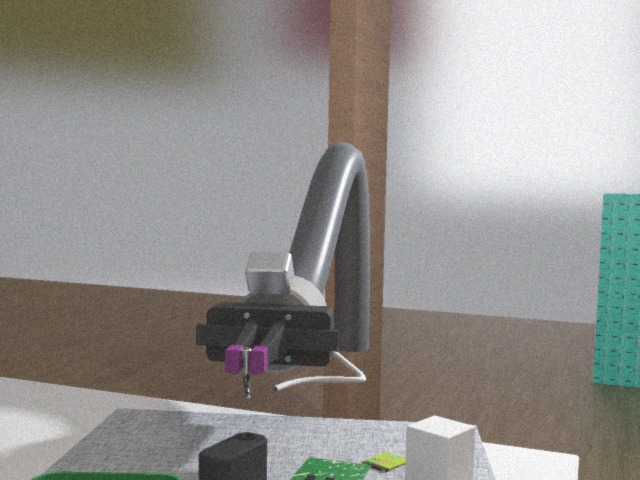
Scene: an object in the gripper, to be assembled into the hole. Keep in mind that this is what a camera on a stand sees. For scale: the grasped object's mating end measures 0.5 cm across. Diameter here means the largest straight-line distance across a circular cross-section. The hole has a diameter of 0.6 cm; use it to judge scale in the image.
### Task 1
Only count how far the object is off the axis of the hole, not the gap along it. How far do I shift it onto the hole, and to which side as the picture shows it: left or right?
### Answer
1.3 mm to the right
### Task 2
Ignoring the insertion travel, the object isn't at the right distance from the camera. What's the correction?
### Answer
Move it farther from the camera.
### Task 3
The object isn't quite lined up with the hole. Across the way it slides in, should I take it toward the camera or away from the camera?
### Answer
away
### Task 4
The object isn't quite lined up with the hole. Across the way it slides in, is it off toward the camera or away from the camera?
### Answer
toward
